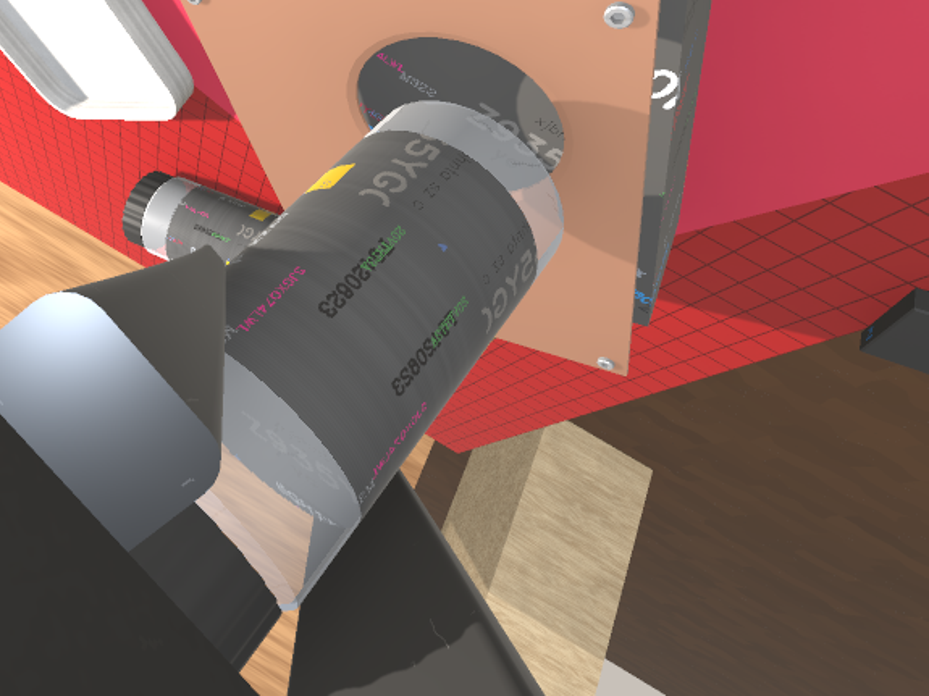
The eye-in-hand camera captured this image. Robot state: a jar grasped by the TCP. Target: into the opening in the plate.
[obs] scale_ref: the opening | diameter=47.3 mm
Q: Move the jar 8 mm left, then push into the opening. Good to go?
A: Not yet. Tilt the jar's back end 12° right and 5° farther from the camera, pivoting on its leading end. Then make that move, and slide it straight in.
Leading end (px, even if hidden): (465, 186)
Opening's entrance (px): (452, 126)
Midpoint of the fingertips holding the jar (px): (271, 382)
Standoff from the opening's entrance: 14 mm
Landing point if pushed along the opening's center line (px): (488, 138)
